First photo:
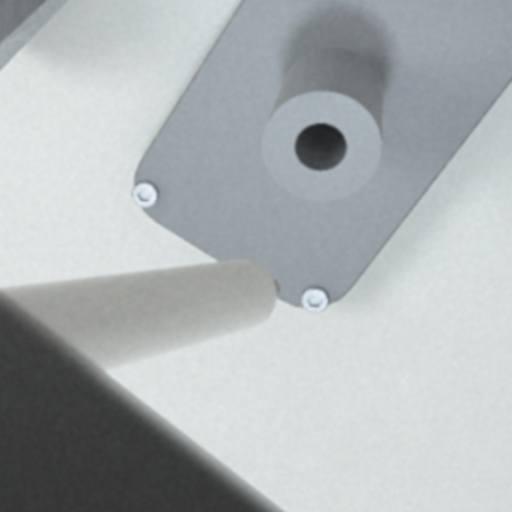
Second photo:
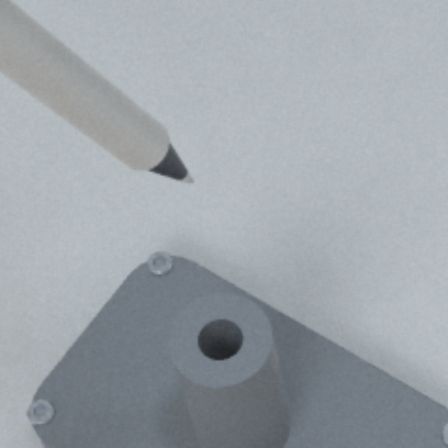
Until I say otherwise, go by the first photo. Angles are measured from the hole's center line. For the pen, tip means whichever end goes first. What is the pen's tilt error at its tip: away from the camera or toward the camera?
The tip is off by 15° away from the camera.
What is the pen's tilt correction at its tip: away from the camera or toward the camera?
The tip needs 15° toward the camera.
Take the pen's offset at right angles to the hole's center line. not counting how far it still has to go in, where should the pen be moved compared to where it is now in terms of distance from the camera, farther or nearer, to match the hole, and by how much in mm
nearer, 3.6 mm
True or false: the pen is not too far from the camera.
False
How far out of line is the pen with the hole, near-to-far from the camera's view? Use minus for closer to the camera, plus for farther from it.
+3.6 mm
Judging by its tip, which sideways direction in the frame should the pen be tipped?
Left
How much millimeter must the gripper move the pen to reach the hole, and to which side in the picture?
1.7 mm to the right
